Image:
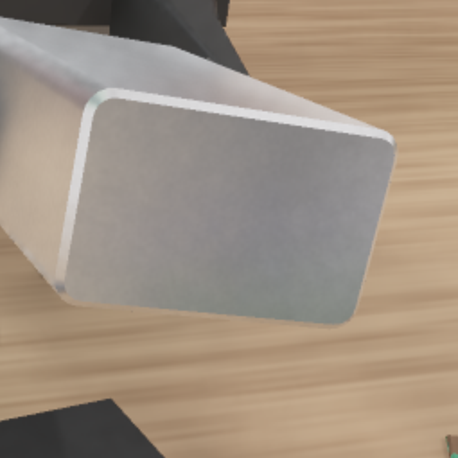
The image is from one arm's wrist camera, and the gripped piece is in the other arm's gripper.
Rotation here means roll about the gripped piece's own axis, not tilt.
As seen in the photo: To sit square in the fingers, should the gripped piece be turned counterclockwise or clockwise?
Counterclockwise
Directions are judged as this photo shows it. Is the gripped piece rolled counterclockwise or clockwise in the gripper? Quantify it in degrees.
Clockwise, 9°
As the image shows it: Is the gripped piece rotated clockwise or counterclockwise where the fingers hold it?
Clockwise
